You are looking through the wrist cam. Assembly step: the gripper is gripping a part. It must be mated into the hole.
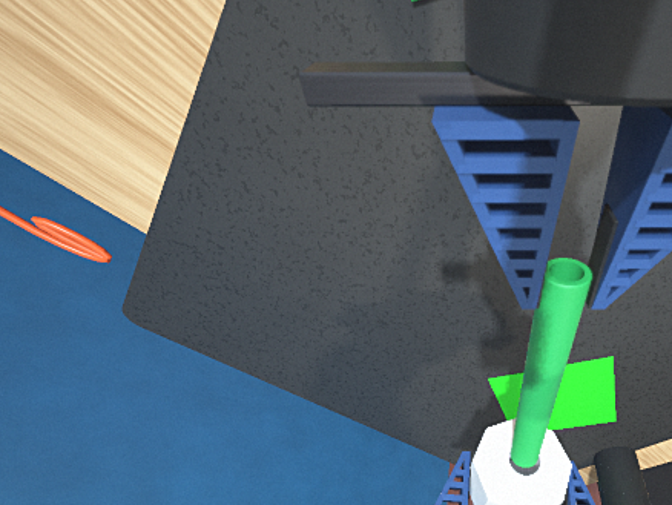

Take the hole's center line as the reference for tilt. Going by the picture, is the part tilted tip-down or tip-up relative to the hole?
tip-down
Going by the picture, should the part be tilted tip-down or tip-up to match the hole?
tip-up
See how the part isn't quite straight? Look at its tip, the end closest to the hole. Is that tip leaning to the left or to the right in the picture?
Right
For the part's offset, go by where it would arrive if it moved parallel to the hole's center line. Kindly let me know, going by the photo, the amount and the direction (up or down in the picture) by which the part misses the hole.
Up, 3 mm
